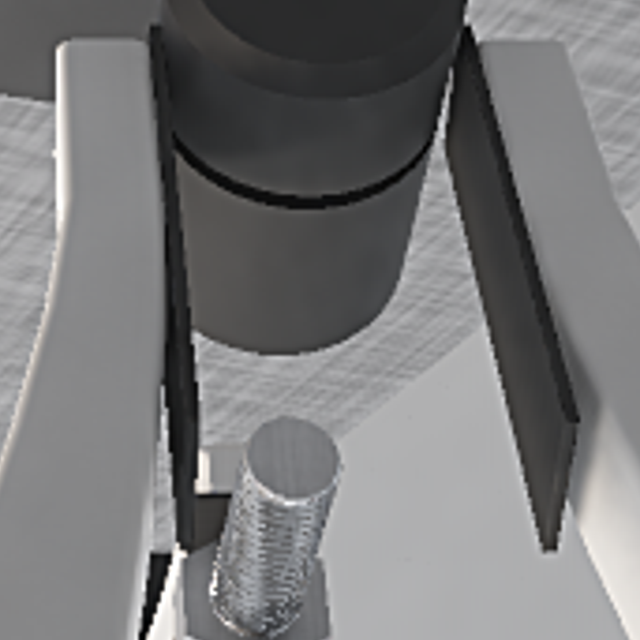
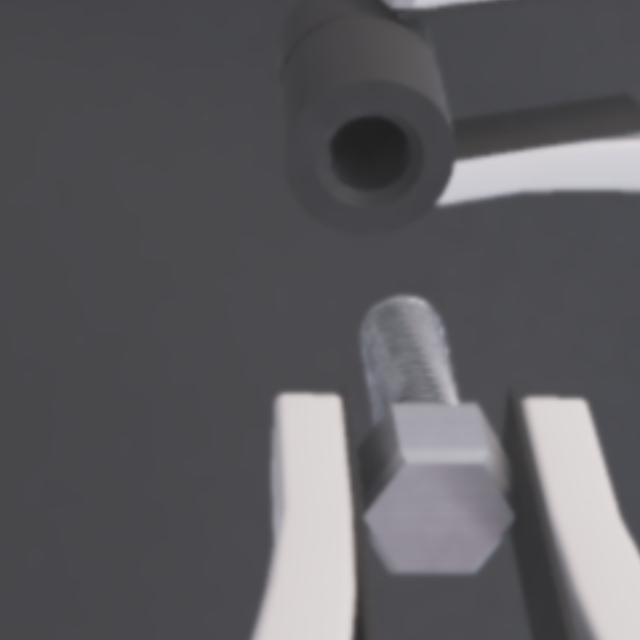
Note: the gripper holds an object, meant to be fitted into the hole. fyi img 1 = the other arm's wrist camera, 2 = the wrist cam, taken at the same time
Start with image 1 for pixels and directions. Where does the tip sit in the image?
(292, 457)

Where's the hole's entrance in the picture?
(270, 241)

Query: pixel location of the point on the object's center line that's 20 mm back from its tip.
(260, 577)

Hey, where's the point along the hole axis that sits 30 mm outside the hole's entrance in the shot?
(235, 451)

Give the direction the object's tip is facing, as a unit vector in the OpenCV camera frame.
[0.04, -0.60, -0.80]

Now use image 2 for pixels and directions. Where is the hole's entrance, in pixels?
(369, 159)

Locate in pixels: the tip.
(400, 331)

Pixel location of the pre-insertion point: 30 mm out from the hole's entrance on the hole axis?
(390, 299)

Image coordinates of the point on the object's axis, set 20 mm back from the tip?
(423, 442)

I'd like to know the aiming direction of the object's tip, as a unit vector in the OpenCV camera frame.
[-0.01, -0.53, 0.85]

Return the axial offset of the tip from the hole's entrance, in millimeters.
28.7

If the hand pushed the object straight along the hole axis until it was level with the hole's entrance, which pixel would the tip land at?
(379, 195)

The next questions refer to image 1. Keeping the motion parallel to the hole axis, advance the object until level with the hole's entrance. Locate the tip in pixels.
(333, 257)

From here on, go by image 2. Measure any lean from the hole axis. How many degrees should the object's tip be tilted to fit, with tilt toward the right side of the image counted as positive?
2°

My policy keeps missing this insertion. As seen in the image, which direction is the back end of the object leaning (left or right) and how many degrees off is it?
Right, 2 degrees

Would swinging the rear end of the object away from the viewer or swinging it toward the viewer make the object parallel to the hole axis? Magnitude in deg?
2° away

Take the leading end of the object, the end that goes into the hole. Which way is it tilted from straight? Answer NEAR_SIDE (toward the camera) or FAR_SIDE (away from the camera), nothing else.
FAR_SIDE

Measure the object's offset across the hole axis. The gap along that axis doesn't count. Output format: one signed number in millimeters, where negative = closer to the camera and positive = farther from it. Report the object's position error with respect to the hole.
4.5
